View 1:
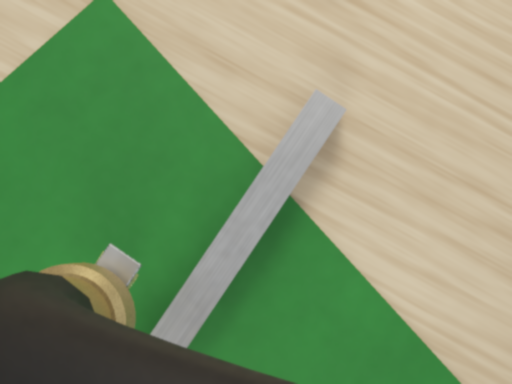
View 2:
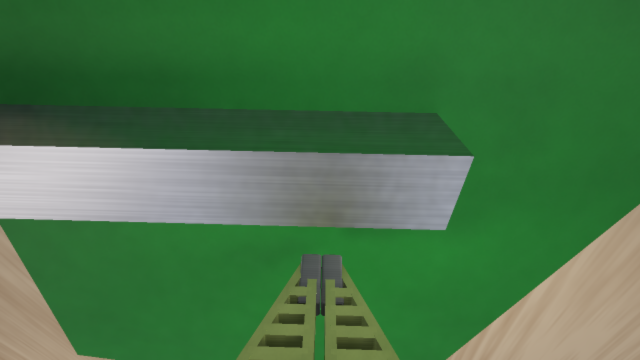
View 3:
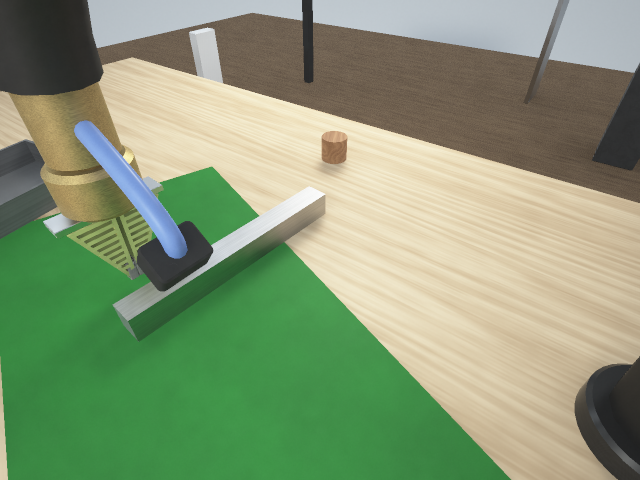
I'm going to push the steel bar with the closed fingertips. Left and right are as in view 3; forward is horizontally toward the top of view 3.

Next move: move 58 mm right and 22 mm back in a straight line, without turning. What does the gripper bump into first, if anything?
The steel bar
